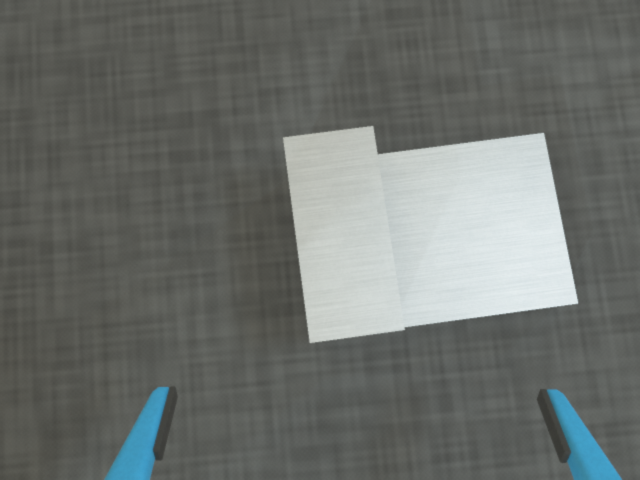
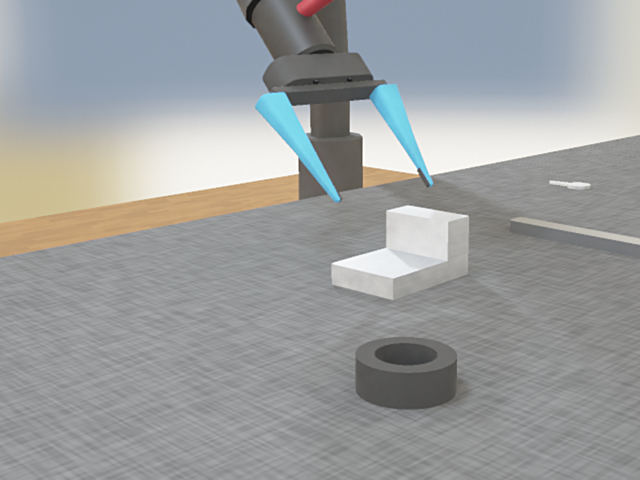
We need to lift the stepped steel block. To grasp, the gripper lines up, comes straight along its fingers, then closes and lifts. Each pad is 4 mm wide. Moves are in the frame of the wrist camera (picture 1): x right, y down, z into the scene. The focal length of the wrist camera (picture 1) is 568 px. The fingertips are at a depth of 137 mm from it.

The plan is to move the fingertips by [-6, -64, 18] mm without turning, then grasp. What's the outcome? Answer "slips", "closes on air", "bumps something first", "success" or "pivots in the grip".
slips

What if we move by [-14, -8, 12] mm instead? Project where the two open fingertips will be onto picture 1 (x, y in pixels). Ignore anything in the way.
[137, 348] and [468, 350]

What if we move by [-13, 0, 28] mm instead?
[155, 365] and [456, 367]

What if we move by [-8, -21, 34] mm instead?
[176, 291] and [466, 293]

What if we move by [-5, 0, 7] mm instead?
[164, 383] and [506, 385]

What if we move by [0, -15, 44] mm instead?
[212, 308] and [484, 310]
